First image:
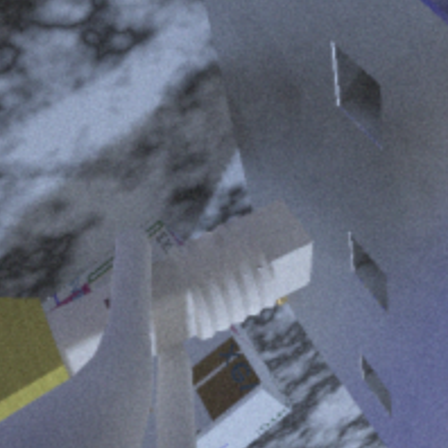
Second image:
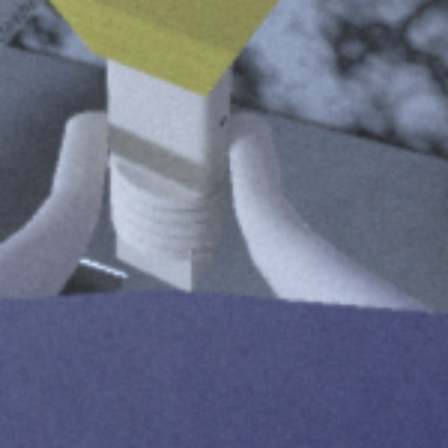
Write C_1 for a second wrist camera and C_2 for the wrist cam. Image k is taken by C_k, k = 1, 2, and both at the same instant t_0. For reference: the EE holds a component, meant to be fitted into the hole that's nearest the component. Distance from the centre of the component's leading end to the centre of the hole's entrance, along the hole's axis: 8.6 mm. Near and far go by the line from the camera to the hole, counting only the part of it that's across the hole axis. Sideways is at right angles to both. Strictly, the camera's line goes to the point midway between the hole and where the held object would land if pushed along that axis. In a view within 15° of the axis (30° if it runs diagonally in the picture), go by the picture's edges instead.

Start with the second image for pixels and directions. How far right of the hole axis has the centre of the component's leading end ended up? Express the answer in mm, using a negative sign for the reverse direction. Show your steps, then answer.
Tip at (167, 255), hole at (77, 286)
Gap along the axis ≈ 8.6 mm
Pushed straight in, it lands at (174, 299)
Its miss has a component of 92.9 px right
Scale that way ≈ 7.82 px/mm
Offset = 92.9 / 7.82 = 11.9 mm
=> +11.9
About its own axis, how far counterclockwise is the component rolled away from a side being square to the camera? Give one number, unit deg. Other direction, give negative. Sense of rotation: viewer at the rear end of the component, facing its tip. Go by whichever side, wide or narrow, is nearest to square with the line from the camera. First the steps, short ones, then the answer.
Across its tip, its midline runs from (133, 239) to (202, 271)
Square to the camera, that would run from (128, 255) to (207, 255)
So it's rolled about 29° clockwise
=> -29
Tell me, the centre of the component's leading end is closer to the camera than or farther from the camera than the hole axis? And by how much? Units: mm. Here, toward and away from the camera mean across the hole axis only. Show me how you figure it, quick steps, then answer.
The second image: tip at (167, 255), hole at (77, 286)
The first image: tip at (296, 240), hole at (368, 273)
Let g be the gap along the axis, d the offset away from the second image's camera, and s the offset to the right in the second image
s ≈ 11.9 mm
In the second image it looks 0.5 mm out along the axis: 0.62 g + 0.78 d - 0.05 s = 0.5
In the first image it looks 5.4 mm out along the axis: 0.96 g + 0.24 d - 0.13 s = 5.4
Solving: g = 8.6 mm, d = -5.4 mm
=> Closer, 5.4 mm
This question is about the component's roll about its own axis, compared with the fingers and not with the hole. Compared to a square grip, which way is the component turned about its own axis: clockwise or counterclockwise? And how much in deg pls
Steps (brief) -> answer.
Across its tip, its midline runs from (133, 239) to (202, 271)
Square in the fingers, that would run from (128, 255) to (207, 255)
So it's rolled about 29° clockwise
=> Clockwise, 29 deg
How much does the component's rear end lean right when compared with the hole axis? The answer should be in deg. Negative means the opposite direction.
+6
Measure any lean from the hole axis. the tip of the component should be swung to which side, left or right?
right
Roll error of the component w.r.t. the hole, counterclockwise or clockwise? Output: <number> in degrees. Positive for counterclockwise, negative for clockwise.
-3
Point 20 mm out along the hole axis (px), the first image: (248, 348)
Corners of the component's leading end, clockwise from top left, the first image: (283, 200), (312, 241), (309, 280), (282, 239)
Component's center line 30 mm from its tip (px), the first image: (85, 343)
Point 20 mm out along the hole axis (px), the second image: (51, 180)
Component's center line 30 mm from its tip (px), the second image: (168, 72)
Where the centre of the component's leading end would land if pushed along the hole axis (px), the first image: (350, 208)
